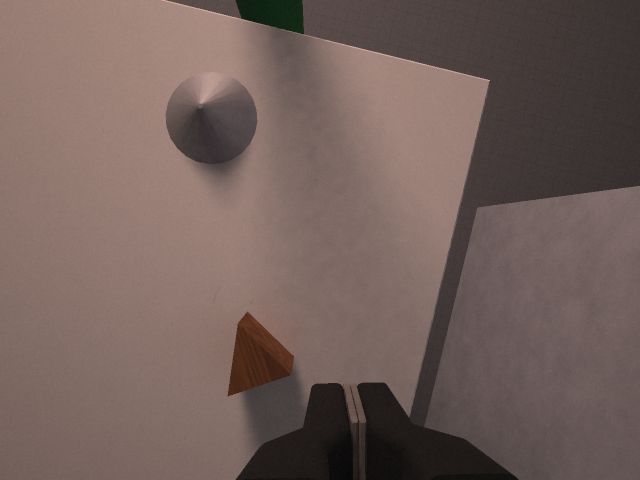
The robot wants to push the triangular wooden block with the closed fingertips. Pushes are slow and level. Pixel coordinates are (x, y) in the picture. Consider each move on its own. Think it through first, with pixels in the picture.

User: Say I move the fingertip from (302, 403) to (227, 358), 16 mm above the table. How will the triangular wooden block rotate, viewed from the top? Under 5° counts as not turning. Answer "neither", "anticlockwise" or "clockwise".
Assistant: Center of mass: (256, 355)
Looking along the push, its line passes 18 mm left of the center of mass.
Pushing on the left turns it clockwise.
Answer: clockwise

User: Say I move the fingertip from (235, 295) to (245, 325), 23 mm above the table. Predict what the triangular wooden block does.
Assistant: Center of mass: (256, 355)
The line of the push goes through the center of mass.
That leaves almost no lever to turn it.
Answer: It slides along with almost no turn.

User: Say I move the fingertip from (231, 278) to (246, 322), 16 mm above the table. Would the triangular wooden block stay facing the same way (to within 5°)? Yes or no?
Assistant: Center of mass: (256, 355)
The line of the push goes through the center of mass.
That leaves almost no lever to turn it.
Answer: Yes

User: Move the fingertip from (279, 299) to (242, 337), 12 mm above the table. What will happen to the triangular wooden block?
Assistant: Center of mass: (256, 355)
Looking along the push, its line passes 19 mm right of the center of mass.
Pushing on the right turns it counterclockwise.
Answer: It slides, and turns counterclockwise by about 45° (seen from above).

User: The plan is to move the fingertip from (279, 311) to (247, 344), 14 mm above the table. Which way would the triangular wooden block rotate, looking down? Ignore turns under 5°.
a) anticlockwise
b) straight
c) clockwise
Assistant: Center of mass: (256, 355)
Looking along the push, its line passes 12 mm right of the center of mass.
Pushing on the right turns it counterclockwise.
Answer: a
